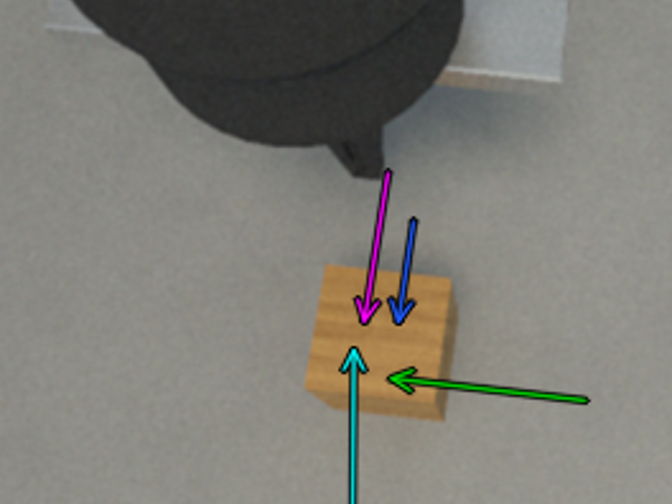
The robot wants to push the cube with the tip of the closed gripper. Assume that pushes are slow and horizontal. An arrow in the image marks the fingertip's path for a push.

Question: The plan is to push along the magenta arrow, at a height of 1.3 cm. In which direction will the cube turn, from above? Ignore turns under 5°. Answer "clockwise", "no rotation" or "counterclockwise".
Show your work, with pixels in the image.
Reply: The push goes from (388, 172) to (364, 320).
In the image, it goes mostly down.
The center of mass is at (388, 348).
The push's line passes left of the center of mass.
Pushing down, left of the center of mass, turns it counterclockwise.
Answer: counterclockwise
